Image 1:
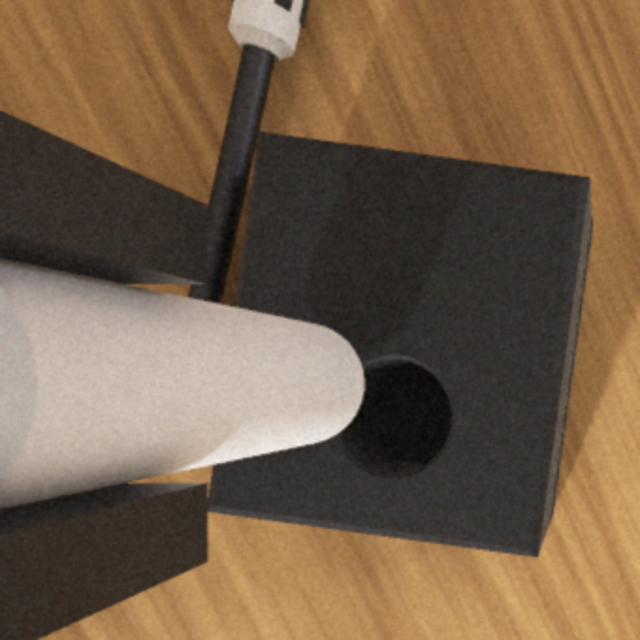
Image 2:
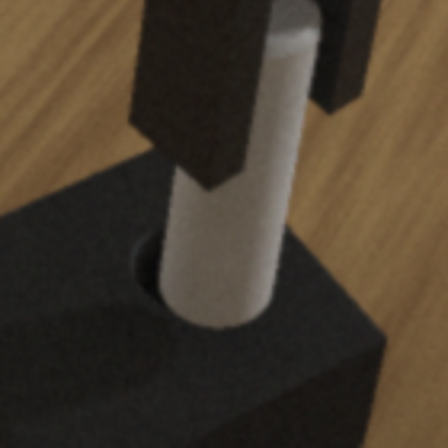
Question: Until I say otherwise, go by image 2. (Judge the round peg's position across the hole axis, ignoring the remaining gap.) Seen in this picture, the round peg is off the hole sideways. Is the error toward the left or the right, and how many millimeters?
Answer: Toward the right, 5.9 mm
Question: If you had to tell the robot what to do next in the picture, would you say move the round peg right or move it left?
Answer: I'd say move it left.
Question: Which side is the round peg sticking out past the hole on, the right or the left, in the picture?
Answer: right
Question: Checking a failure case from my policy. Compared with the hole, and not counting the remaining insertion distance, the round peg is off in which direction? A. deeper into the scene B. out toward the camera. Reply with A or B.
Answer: B
